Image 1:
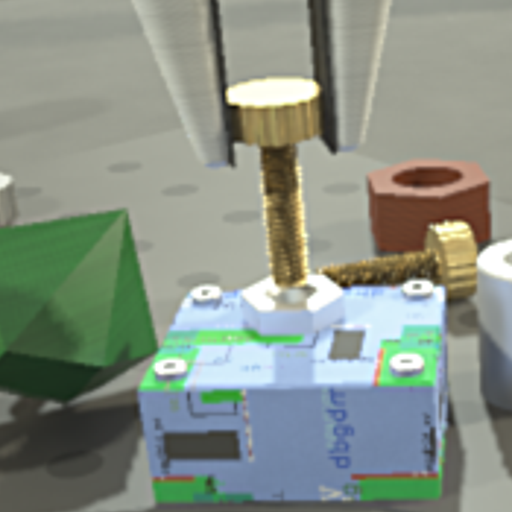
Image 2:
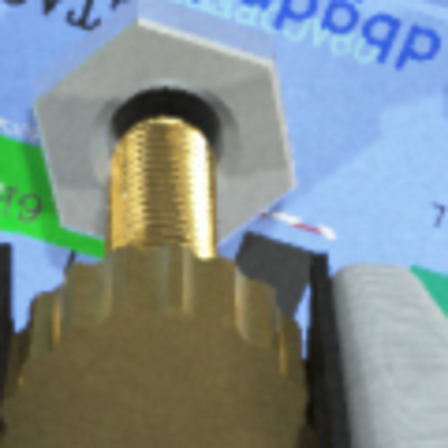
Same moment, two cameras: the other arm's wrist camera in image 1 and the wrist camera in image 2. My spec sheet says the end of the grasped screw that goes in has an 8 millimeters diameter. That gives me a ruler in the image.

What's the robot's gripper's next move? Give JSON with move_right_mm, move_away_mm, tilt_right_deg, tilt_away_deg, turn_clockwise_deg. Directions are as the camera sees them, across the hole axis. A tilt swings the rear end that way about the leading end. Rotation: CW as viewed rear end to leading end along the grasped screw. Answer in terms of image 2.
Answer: {"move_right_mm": 0.1, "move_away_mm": -0.1, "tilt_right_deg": 0, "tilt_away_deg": 0, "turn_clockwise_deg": 0}
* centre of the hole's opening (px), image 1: (291, 292)
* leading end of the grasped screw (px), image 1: (290, 281)
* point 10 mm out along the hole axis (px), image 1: (287, 246)
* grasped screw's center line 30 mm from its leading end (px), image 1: (276, 138)
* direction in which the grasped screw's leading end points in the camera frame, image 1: [0.06, 0.87, 0.48]
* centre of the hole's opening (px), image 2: (165, 147)
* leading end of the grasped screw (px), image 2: (163, 163)
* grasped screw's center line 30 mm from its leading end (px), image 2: (158, 368)
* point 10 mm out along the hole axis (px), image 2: (163, 206)
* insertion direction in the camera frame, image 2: [0.02, -0.43, 0.90]
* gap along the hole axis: 2 mm
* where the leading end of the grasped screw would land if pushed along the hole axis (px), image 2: (163, 149)
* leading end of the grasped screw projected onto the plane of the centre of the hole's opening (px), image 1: (291, 292)
